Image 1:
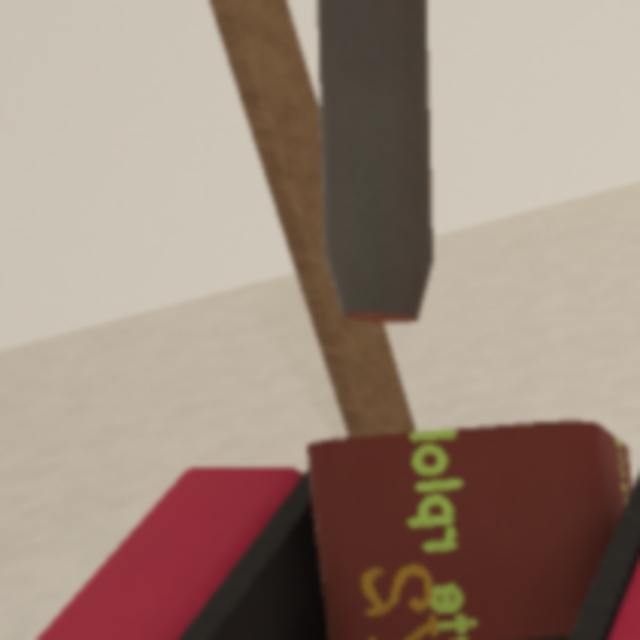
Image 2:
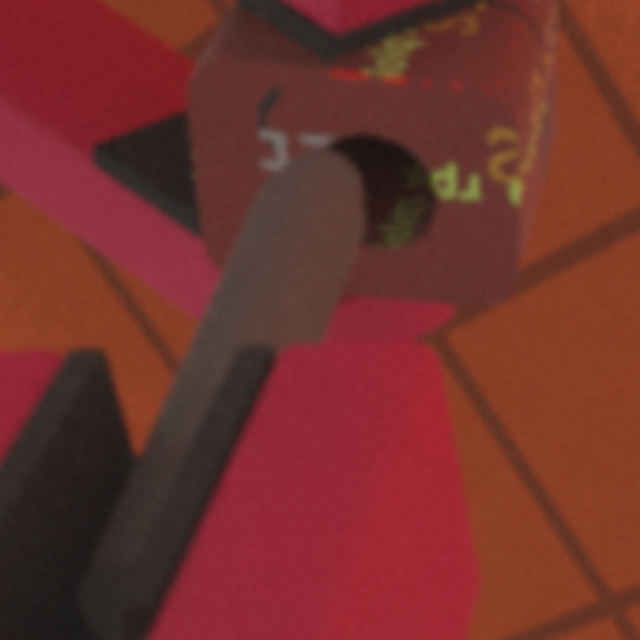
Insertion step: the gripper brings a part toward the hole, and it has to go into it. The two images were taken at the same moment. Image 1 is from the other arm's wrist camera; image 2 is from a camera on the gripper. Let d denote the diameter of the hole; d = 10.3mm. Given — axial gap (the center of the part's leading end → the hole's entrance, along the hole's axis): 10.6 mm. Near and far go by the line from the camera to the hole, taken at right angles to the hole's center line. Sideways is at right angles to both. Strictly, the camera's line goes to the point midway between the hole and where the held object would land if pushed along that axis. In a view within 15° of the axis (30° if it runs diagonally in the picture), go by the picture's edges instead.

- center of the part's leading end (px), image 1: (381, 318)
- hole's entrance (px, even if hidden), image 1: (489, 447)
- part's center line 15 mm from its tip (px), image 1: (375, 123)
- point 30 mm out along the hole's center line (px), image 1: (445, 68)
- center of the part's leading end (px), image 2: (325, 180)
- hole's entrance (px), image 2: (371, 194)
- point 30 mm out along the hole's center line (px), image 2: (291, 396)
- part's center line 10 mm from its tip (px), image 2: (293, 256)
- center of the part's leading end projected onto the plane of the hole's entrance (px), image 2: (352, 117)
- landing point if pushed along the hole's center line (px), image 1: (397, 453)

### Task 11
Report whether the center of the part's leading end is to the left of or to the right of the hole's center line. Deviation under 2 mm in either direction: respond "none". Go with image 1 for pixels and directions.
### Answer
left

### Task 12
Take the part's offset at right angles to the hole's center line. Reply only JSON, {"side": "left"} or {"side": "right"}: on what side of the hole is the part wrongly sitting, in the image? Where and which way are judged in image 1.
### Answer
{"side": "left"}

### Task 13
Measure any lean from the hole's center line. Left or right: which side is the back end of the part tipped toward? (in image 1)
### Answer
Right

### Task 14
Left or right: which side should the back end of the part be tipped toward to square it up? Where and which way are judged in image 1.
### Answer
Left

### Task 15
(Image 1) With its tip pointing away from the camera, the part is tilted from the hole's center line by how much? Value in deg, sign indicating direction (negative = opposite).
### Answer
2

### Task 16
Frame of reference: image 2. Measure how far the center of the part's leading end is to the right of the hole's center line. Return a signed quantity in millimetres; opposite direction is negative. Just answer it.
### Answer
-4

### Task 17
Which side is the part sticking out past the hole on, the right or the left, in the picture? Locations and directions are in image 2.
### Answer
left
